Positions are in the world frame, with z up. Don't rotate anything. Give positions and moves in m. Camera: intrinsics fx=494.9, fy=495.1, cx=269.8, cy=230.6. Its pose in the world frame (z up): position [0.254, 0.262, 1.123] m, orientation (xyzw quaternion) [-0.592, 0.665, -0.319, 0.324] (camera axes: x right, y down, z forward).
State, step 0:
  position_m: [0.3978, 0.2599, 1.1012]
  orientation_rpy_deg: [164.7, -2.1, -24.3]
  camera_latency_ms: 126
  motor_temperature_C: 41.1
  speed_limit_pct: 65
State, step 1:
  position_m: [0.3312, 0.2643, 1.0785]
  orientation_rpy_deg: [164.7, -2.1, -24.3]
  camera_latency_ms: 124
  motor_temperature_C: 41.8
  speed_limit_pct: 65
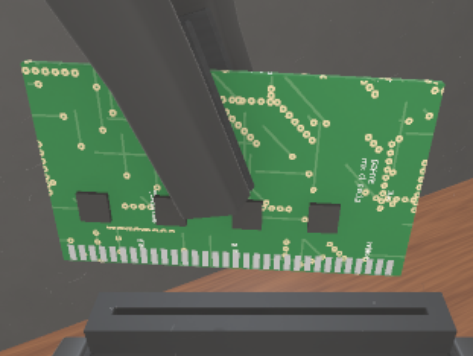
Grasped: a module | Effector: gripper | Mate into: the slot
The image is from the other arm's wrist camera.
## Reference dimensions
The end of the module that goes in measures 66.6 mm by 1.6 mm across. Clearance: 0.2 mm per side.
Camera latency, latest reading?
124 ms
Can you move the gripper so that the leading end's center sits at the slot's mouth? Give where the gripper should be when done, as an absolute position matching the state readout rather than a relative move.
[0.3306, 0.2575, 1.0657]
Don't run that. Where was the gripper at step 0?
[0.3978, 0.2599, 1.1012]
